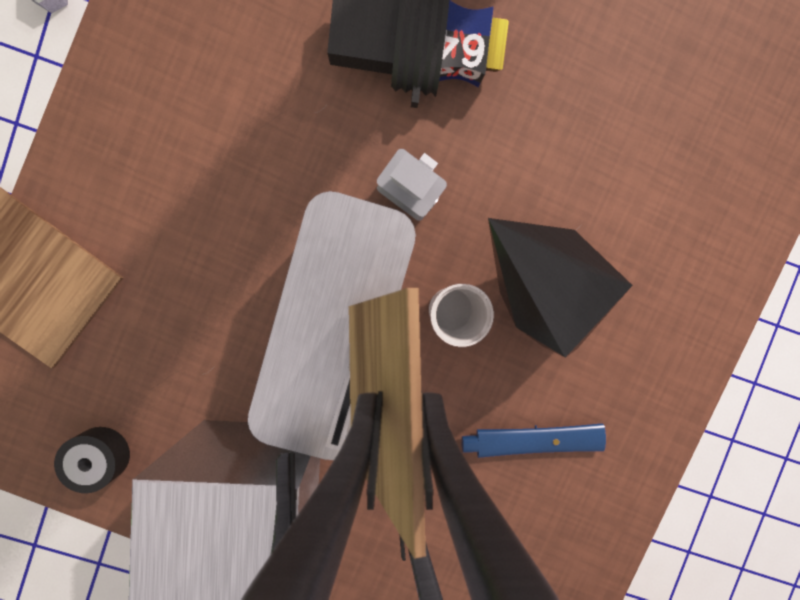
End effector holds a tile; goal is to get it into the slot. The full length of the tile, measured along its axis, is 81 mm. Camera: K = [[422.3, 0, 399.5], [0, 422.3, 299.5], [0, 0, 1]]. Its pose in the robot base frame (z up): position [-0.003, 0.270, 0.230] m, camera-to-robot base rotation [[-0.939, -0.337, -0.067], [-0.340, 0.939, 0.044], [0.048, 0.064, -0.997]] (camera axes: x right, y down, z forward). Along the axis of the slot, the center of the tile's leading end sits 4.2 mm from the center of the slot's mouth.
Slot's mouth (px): (354, 377)
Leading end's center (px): (353, 379)
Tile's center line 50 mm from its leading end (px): (382, 398)
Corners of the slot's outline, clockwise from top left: (370, 306), (377, 308), (338, 446), (330, 444)
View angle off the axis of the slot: 14°
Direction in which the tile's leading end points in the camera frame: [-0.28, 0.07, 0.96]
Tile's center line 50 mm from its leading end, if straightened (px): (342, 422)
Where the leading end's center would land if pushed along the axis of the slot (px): (353, 376)

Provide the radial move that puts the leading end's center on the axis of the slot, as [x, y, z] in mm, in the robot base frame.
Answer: [-0.2, 0.0, 0.0]

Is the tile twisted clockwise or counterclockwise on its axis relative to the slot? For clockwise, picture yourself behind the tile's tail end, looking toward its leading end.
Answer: Counterclockwise

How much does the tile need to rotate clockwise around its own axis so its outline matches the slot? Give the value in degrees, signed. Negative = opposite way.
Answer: 17

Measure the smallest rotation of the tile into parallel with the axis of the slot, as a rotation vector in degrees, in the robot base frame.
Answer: [-12, 10, 0]

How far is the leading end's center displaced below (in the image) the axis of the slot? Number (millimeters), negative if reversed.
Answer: 0.0

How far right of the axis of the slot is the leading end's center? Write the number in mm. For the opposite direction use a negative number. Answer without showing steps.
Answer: -0.2

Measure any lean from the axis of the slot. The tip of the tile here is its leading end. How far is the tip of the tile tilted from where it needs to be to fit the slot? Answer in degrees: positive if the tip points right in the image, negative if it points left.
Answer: -14°

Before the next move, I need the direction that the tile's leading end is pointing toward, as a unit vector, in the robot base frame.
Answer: [0.18, 0.20, -0.96]

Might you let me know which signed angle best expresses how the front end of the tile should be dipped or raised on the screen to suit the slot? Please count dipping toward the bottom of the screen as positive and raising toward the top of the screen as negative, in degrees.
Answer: -7°
